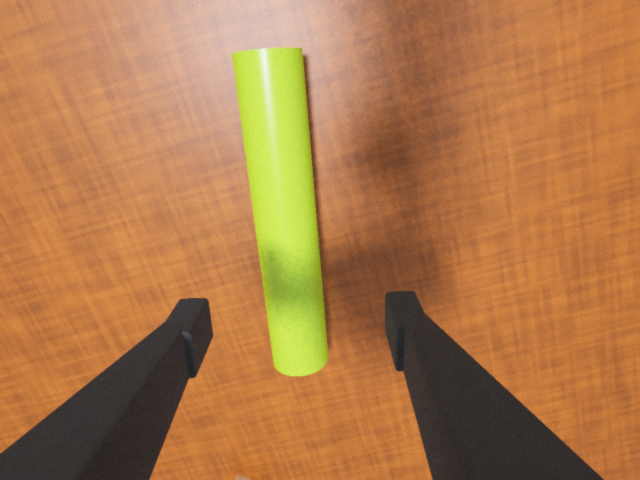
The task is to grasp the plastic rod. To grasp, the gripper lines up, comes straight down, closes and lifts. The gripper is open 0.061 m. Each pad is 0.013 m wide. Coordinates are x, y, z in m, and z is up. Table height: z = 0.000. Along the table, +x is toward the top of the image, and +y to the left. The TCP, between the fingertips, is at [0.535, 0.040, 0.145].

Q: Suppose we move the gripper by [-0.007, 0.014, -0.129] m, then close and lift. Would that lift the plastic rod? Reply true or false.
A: true
